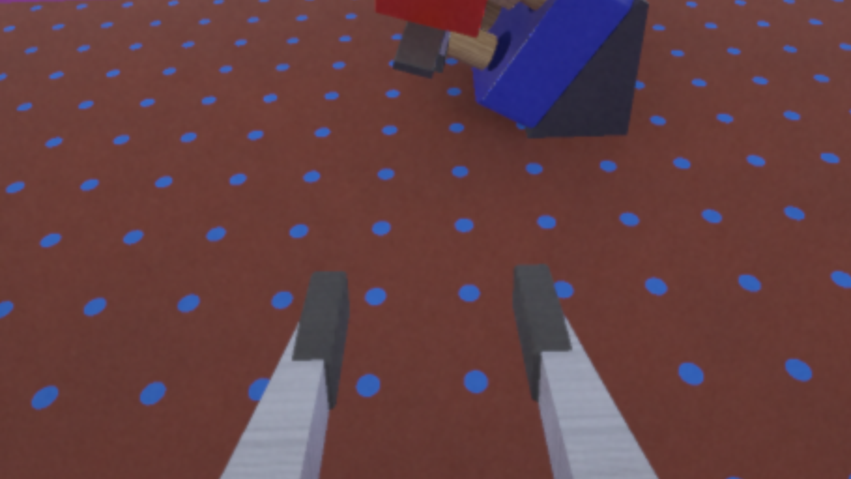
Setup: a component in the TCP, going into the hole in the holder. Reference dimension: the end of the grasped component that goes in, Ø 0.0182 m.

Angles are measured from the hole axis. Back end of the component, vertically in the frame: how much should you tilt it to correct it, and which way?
5°, up
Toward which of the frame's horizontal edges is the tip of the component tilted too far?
Toward the top edge
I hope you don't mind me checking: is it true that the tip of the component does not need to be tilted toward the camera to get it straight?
Yes
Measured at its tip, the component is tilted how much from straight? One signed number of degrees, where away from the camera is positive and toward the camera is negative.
-6°
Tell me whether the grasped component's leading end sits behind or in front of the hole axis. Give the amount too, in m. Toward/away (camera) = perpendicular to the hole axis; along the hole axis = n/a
Hard to tell from this view: probably between 0.0010 m behind and 0.0120 m behind. A closer look or another angle would help.
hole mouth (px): (498, 50)
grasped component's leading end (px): (488, 53)
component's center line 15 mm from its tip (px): (460, 41)
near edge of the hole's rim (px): (505, 54)
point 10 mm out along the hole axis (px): (481, 41)
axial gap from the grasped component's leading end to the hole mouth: 0.0026 m
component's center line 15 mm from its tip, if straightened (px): (462, 39)
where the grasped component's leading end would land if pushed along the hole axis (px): (493, 55)
